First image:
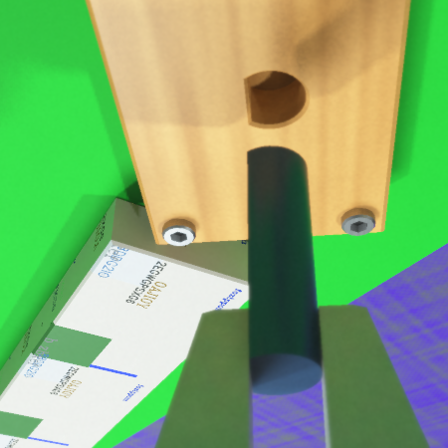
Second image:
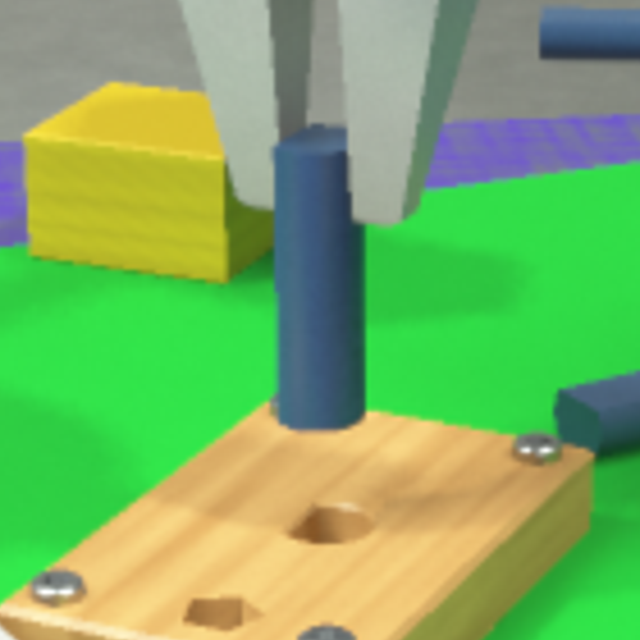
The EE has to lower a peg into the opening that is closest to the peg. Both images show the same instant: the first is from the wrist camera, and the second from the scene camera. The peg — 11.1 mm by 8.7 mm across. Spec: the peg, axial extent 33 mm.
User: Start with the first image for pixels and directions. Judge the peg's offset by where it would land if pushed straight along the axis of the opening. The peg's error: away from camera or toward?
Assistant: Away from the camera.

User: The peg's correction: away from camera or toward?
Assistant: Toward the camera.
